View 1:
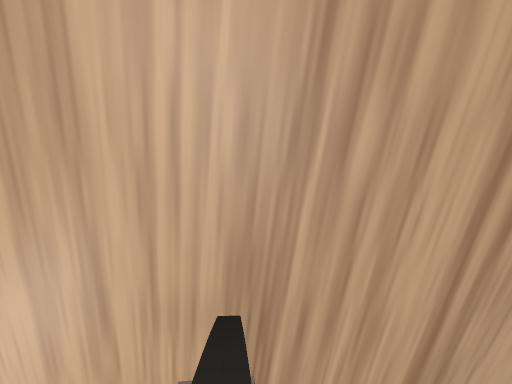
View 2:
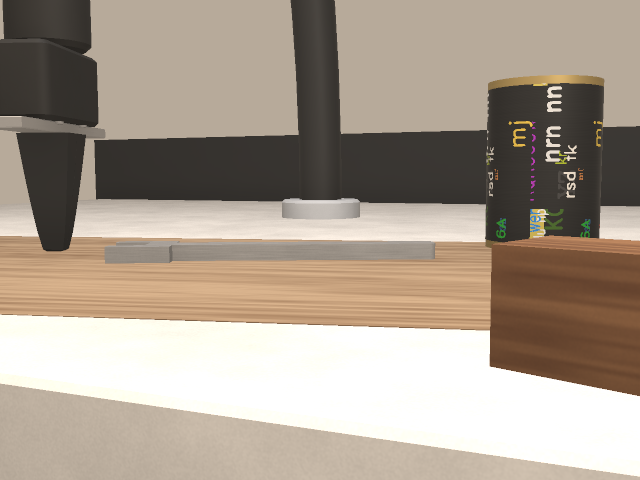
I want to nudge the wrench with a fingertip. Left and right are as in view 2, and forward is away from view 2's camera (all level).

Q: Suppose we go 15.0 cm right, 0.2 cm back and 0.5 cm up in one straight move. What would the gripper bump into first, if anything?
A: The wrench
